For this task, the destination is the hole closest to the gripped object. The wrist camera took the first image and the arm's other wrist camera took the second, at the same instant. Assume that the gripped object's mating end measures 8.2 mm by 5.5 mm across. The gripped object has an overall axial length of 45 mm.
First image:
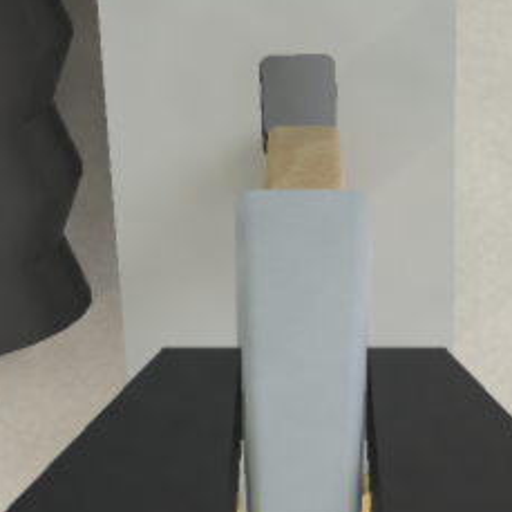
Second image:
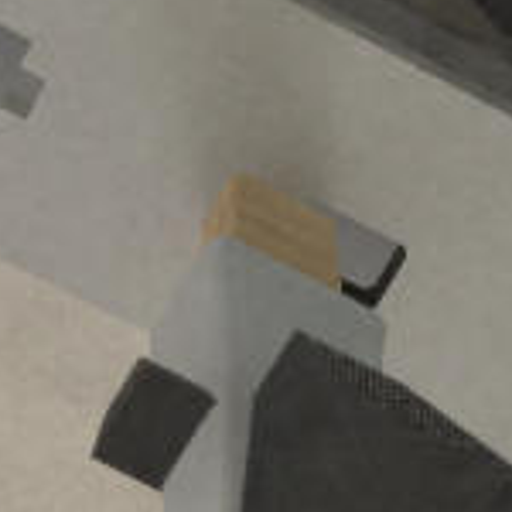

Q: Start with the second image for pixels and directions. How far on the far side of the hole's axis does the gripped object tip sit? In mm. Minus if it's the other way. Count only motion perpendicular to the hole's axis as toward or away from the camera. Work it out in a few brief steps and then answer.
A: The second image: leading end at [268, 225], hole at [338, 255]
The first image: leading end at [304, 174], hole at [298, 106]
Let g be the gap along the axis, d the offset away from the second image's camera, and s the offset to the right in the second image
s ≈ -5.0 mm
In the second image it looks -2.2 mm out along the axis: 0.4 g + 0.91 d + 0.05 s = -2.2
In the first image it looks 5.1 mm out along the axis: 0.4 g - 0.45 d - 0.8 s = 5.1
Solving: g = 0.2 mm, d = -2.2 mm
Answer: -2.2
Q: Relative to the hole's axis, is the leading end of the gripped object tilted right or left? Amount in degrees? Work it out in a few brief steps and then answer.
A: Leading end at [268, 225]
20 mm back along its center line: [267, 368]
If it were straight, that would be at [255, 360]
The difference has a component of 12.3 px right
At about 17.55 px/mm, that's 12.3 / 17.55 = 0.7 mm
Its tail end leans asin(0.7 / 20) = 2° that way, so its leading end points left
Answer: left, 2°
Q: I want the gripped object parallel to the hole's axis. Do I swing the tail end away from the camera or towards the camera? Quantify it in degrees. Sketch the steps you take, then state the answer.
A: If it were straight, the gripped object would be seen about 23° from end-on
It's seen about 24° from end-on
Its tail end leans 24 - 23 = 1° away from the camera, so its leading end points towards the camera
Answer: towards, 1°
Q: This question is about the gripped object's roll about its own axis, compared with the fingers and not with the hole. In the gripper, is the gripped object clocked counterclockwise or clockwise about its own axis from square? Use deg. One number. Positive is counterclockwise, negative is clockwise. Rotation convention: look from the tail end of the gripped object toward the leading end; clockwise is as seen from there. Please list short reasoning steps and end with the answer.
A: Across its leading end, its midline runs from [219, 199] to [316, 250]
Square in the fingers, that would run from [219, 199] to [316, 250]
So it's rolled about 0°
Answer: 0
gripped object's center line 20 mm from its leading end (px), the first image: [304, 306]
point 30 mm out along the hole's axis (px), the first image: [293, 329]
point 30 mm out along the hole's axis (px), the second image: [343, 494]
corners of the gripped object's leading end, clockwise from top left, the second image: [237, 168], [335, 220], [298, 279], [201, 229]
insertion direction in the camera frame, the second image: [0.03, -0.24, 0.97]
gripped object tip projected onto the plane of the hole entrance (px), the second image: [268, 223]
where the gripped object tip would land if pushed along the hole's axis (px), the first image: [304, 172]
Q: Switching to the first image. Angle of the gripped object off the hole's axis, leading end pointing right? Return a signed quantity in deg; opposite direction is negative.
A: 0
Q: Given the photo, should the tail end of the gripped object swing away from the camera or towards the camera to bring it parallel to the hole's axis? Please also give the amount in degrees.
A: away, 2°
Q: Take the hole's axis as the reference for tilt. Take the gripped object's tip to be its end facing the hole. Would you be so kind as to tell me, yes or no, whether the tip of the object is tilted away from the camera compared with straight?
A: Yes
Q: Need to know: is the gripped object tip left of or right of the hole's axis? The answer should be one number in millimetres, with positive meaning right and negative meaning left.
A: 0.5
